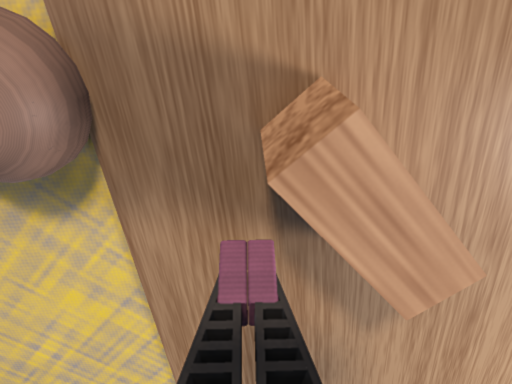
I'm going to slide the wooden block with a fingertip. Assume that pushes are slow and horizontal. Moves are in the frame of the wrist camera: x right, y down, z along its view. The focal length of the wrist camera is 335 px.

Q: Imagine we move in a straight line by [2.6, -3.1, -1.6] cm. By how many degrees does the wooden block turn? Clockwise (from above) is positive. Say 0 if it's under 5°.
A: 31
